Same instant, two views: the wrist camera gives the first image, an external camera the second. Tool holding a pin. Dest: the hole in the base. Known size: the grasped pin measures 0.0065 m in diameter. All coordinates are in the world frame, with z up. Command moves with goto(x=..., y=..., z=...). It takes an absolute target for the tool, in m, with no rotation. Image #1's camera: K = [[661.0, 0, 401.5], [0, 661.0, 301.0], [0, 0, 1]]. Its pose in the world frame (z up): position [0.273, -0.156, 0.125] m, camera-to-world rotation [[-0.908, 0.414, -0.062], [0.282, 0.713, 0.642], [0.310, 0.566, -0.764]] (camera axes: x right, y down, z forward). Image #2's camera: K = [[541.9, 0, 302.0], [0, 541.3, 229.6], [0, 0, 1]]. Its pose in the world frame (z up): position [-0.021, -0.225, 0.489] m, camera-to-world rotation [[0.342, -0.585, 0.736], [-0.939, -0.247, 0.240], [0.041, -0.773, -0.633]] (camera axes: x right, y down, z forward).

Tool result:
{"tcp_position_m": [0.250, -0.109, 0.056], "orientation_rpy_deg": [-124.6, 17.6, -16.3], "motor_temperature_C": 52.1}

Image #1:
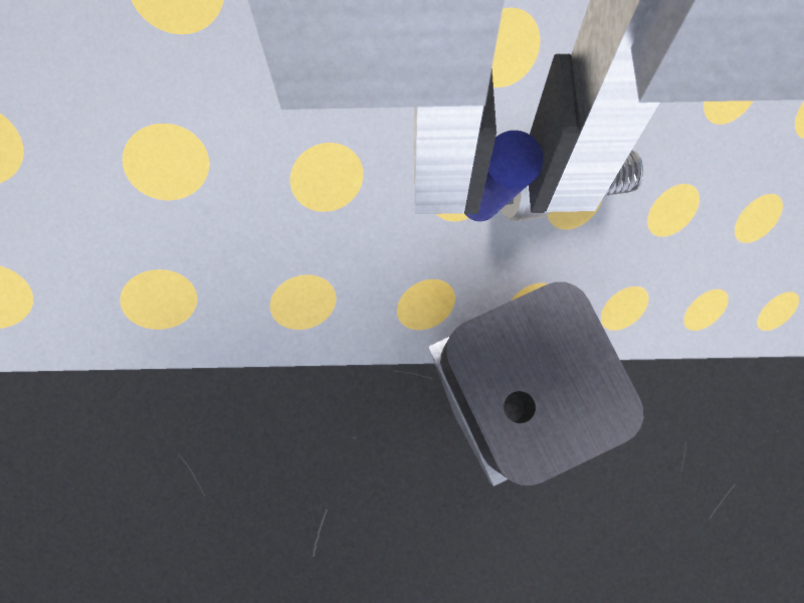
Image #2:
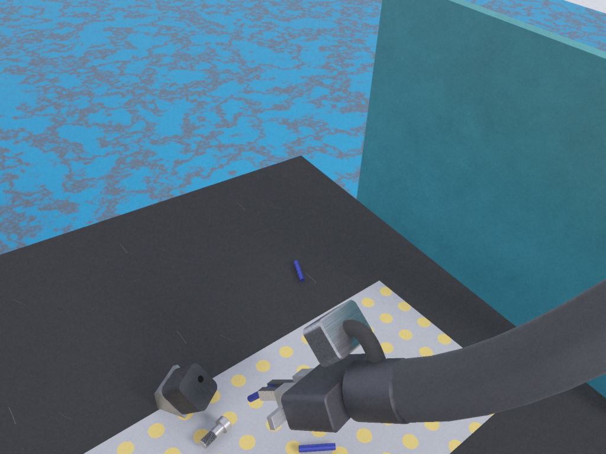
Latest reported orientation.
[-124.6, 17.6, -16.3]
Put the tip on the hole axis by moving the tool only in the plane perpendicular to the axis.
goto(x=0.253, y=-0.086, z=0.083)
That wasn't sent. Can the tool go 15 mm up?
goto(x=0.250, y=-0.109, z=0.071)
